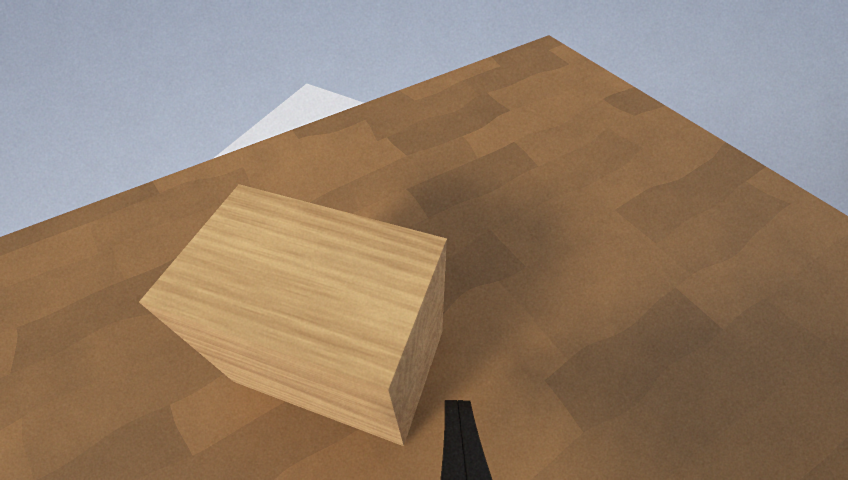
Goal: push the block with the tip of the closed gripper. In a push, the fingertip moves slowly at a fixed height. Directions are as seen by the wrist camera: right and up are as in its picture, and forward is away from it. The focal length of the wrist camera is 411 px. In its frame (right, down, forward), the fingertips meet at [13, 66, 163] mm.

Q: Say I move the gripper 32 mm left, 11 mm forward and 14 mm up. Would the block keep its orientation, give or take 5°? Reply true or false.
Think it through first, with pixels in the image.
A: The push goes from [457, 406] to [379, 361].
In the image, it goes mostly left.
The center of mass is at [324, 320]. Projected to the push's height, it's at [330, 332].
The push's line passes through the center of mass.
Pushing left, through the center of mass, slides it with almost no turn.
Answer: true

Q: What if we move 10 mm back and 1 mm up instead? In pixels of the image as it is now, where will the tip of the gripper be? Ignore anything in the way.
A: [459, 415]
